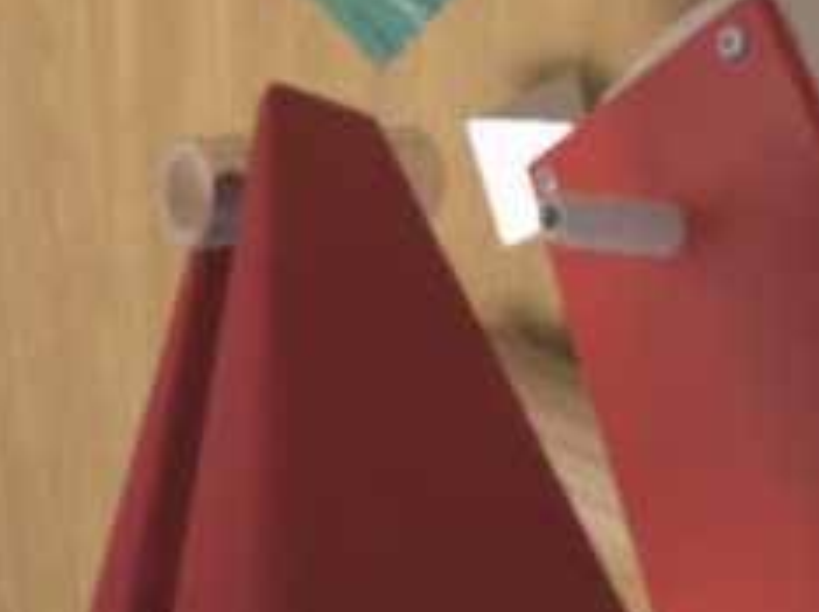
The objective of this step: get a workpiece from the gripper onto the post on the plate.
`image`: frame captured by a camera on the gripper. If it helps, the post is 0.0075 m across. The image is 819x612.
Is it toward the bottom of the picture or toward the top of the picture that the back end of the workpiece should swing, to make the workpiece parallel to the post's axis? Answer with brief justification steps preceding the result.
Leading end at [414, 174]
30 mm back along its center line: [208, 191]
If it were straight, that would be at [193, 148]
The difference has a component of 40.6 px toward the bottom of the picture
At about 9.13 px/mm, that's 40.6 / 9.13 = 4.4 mm
Its back end leans asin(4.4 / 30) = 8° that way, so its leading end points toward the top of the picture
So: Up

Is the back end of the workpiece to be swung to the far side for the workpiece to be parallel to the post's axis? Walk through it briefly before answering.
If it were straight, the workpiece would be seen about 56° from end-on
It's seen about 49° from end-on
Its back end leans 56 - 49 = 7° to the near side, so its leading end points to the far side
So: Yes

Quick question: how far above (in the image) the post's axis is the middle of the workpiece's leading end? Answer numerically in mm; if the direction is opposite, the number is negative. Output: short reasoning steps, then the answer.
Leading end at [414, 174], post at [550, 216]
Gap along the axis ≈ 22.0 mm
Pushed straight on, it lands at [553, 191]
Its miss has a component of 26.0 px toward the top of the picture
Scale that way ≈ 7.74 px/mm
Offset = 26.0 / 7.74 = 3.4 mm
So: 3.4

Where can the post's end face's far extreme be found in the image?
[535, 215]

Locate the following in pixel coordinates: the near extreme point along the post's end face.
[565, 218]

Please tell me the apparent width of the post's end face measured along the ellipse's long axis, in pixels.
45 px

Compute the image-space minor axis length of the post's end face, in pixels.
30 px
